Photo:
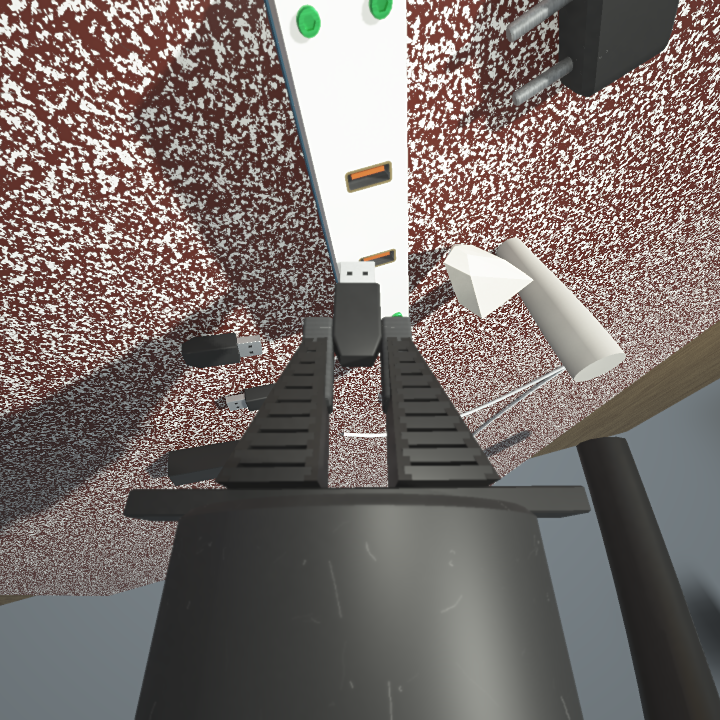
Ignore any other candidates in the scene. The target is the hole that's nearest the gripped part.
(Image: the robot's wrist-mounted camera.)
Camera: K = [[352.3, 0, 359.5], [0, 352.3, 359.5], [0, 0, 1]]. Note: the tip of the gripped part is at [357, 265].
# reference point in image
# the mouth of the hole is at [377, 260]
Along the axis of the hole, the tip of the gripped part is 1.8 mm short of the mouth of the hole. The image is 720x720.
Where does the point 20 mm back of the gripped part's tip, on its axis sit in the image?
[357, 311]

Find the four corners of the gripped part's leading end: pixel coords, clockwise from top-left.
[340, 261], [374, 261], [374, 270], [340, 270]

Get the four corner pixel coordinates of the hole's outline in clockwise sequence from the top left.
[360, 259], [393, 250], [394, 260], [362, 269]

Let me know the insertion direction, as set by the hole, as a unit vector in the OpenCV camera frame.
[-0.26, -0.81, 0.53]

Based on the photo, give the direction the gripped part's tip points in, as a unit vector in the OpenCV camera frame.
[0.00, -0.87, 0.49]

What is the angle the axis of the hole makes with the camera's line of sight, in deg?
44

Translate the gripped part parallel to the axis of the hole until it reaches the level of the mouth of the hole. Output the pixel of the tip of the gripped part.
[356, 262]

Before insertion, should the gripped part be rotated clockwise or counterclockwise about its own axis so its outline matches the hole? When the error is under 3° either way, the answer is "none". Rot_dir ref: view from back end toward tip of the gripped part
counterclockwise

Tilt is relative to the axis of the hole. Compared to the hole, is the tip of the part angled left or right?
Right.

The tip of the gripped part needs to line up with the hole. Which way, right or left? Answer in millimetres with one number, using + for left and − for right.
-7.4

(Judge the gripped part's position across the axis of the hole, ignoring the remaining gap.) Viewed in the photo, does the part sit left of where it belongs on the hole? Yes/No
Yes

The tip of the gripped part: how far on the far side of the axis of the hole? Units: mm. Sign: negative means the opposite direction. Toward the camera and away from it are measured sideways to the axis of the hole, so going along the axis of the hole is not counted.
-3.2

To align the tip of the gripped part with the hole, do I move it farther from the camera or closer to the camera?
farther
